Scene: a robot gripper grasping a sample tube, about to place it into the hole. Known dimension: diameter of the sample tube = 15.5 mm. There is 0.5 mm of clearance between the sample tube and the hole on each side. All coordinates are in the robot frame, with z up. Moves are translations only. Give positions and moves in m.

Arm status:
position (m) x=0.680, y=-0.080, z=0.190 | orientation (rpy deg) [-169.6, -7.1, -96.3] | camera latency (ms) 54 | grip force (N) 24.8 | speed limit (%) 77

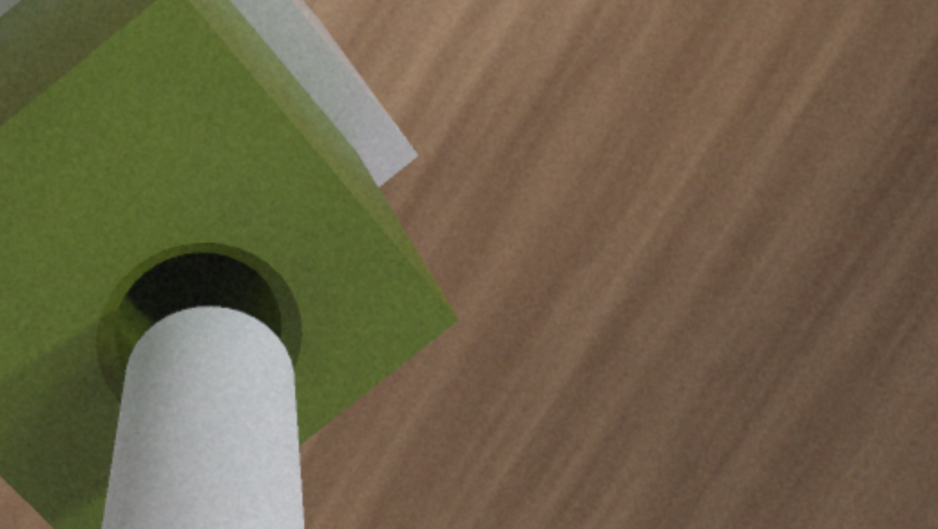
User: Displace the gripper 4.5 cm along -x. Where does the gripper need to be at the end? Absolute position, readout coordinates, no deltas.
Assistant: x=0.635, y=-0.080, z=0.190
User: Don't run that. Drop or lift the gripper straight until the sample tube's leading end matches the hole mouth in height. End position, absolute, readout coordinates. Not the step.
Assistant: x=0.680, y=-0.080, z=0.183
